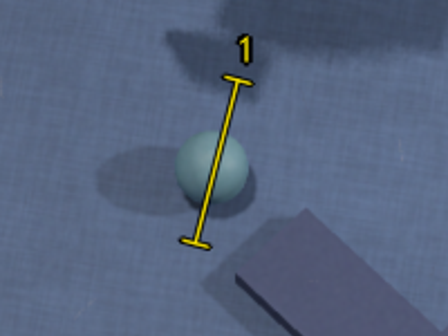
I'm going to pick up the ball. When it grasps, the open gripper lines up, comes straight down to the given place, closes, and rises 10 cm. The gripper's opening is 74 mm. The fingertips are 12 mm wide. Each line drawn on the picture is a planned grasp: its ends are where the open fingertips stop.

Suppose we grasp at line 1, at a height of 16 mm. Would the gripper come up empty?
No
